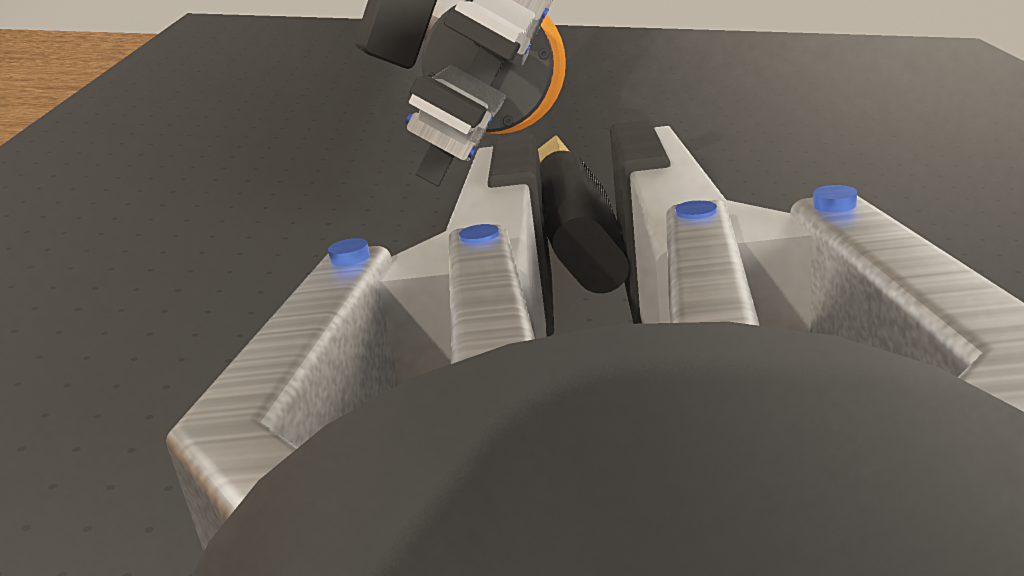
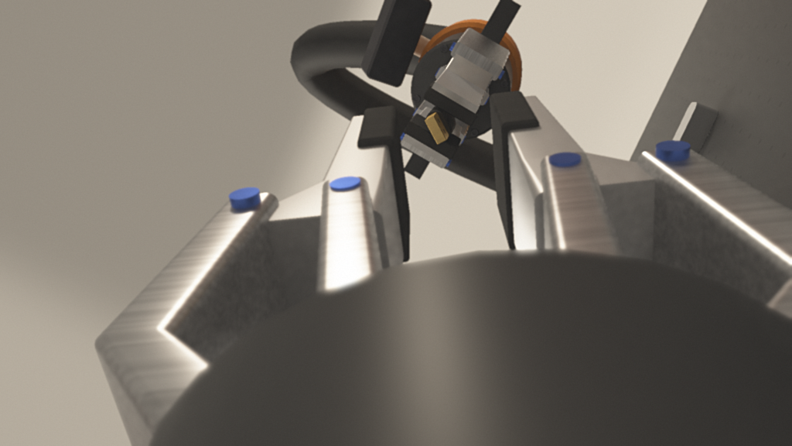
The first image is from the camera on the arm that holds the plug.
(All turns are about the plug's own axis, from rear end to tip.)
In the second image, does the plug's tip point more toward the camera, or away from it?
Toward
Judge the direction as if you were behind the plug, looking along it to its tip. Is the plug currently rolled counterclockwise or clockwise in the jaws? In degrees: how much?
31.8° counterclockwise
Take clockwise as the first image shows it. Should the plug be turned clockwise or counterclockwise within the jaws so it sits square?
Clockwise
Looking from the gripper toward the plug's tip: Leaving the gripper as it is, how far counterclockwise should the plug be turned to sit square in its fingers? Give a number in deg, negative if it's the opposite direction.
-31.8
